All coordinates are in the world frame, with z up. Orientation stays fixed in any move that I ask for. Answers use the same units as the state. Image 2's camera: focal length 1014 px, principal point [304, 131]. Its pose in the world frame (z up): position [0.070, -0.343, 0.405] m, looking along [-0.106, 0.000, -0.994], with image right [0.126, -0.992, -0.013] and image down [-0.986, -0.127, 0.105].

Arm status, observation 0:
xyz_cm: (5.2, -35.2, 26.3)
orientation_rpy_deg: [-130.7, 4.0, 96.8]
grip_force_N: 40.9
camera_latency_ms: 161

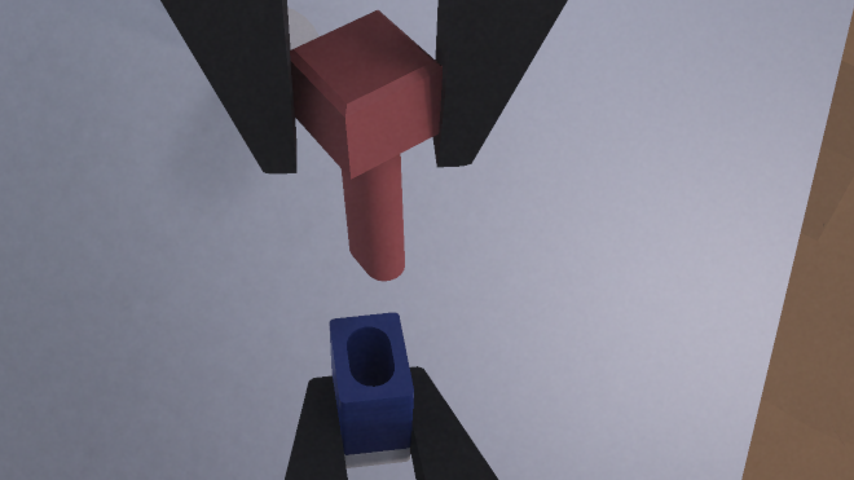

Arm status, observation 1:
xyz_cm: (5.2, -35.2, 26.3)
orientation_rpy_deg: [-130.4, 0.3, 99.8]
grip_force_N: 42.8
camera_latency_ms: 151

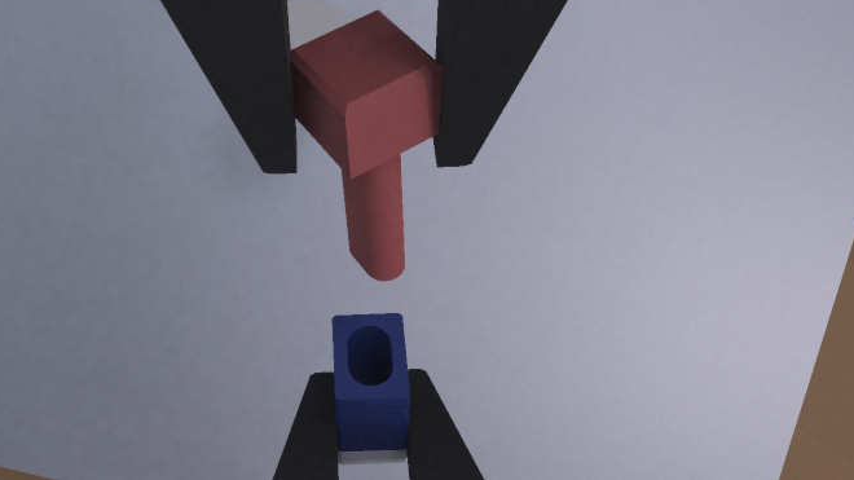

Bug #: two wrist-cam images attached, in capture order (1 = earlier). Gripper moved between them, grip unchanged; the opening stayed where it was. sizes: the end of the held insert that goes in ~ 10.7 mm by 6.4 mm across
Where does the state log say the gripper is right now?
(5.2, -35.2, 26.3)

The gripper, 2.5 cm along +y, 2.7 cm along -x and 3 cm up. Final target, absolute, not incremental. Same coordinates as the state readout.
(2.5, -32.7, 29.3)

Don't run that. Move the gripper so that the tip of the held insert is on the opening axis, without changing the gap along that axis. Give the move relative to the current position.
(-0.1, 0.1, 0.1)
